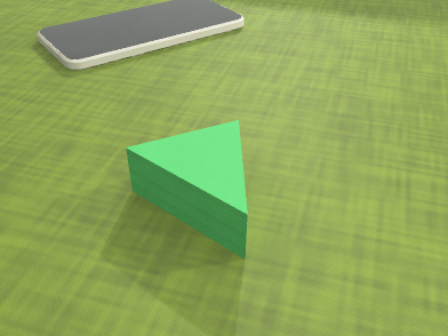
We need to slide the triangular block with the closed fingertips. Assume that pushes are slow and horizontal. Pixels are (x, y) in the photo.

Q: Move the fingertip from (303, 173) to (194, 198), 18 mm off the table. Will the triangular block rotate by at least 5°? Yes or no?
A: Yes
